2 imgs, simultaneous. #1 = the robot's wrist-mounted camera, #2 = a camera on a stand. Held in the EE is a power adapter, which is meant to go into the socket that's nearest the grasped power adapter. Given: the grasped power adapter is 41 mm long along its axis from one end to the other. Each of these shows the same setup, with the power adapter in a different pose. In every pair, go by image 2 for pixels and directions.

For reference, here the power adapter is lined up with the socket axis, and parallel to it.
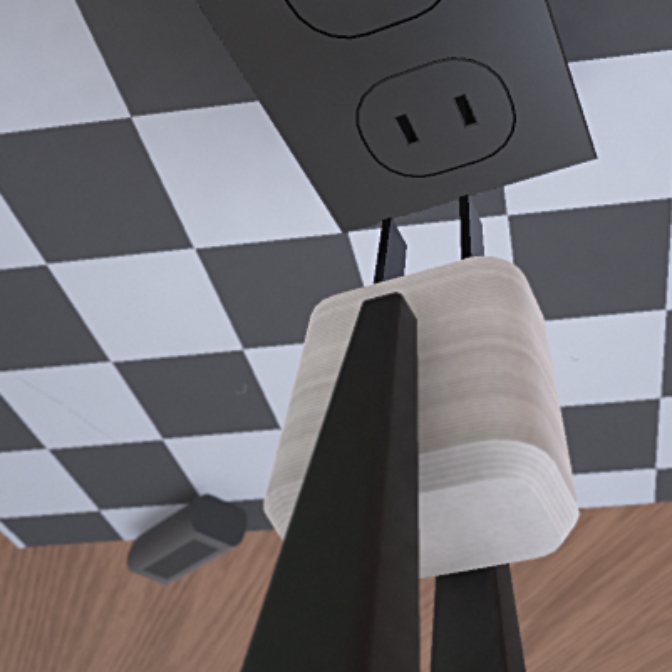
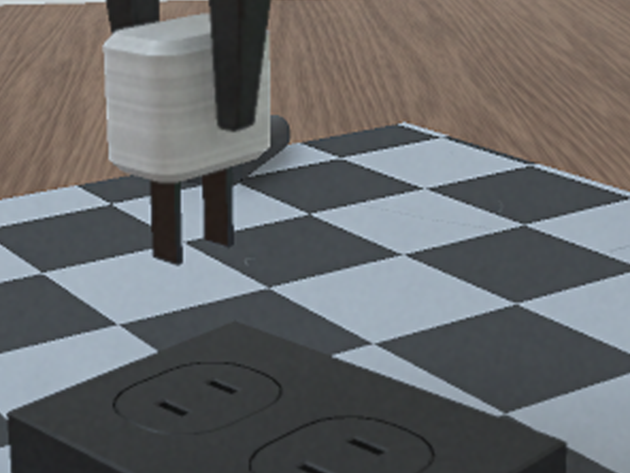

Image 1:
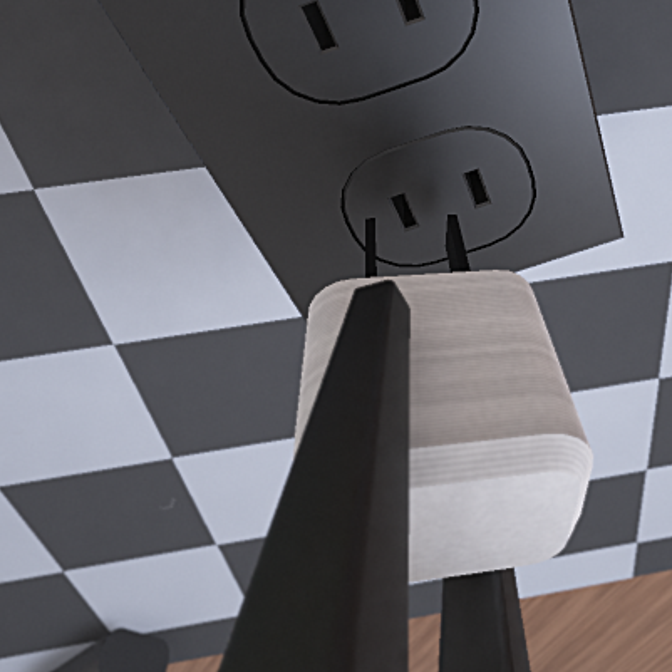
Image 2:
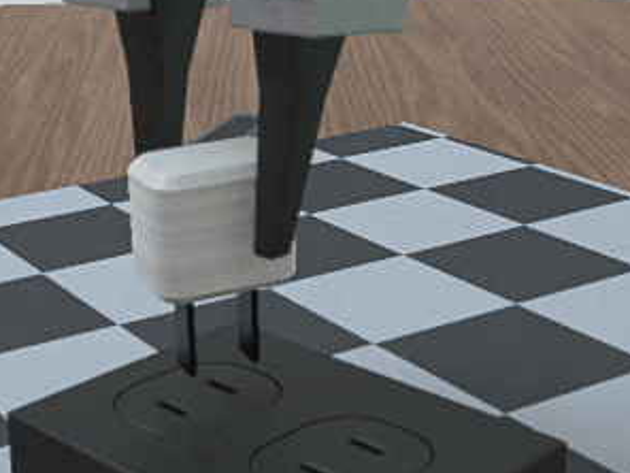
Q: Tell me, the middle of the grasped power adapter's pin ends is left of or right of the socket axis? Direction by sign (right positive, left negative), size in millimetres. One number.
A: 4
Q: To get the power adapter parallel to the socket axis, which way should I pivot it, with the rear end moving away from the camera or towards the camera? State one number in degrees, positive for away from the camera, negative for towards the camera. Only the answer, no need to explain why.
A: 2
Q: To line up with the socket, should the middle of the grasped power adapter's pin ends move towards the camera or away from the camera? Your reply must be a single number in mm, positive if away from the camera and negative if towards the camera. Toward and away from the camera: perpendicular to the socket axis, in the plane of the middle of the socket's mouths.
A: -4
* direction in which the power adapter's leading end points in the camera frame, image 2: [0.05, 0.94, 0.34]
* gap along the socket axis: 5 mm

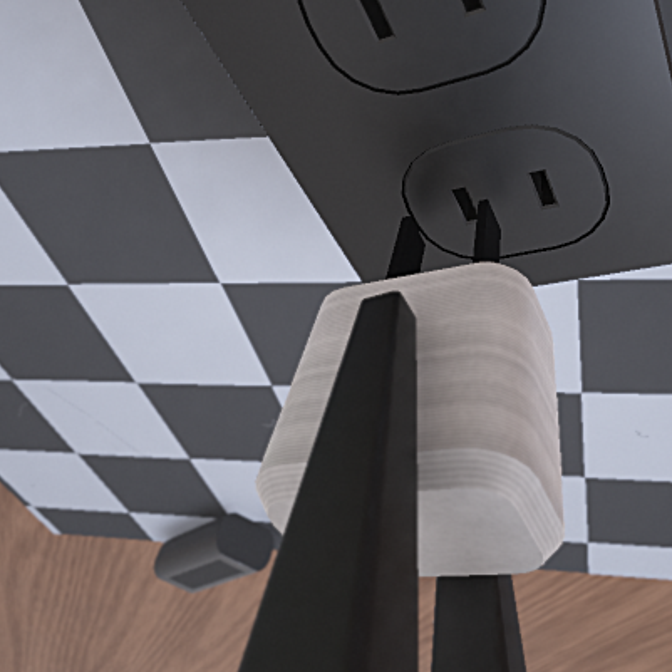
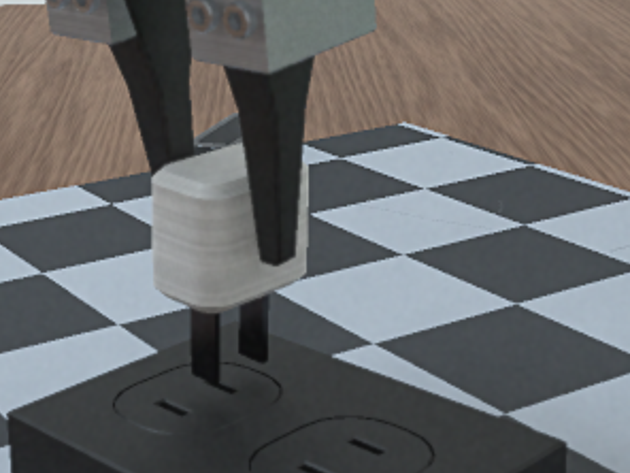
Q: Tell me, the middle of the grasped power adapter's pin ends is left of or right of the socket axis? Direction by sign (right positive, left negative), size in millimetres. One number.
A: 6
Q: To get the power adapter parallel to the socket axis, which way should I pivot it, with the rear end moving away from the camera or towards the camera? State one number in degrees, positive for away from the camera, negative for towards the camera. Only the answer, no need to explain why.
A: 2
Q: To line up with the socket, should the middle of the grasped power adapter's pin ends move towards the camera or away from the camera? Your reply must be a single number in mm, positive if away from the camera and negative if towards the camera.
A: -6
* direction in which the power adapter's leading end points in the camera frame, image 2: [0.01, 0.94, 0.34]
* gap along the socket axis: 3 mm
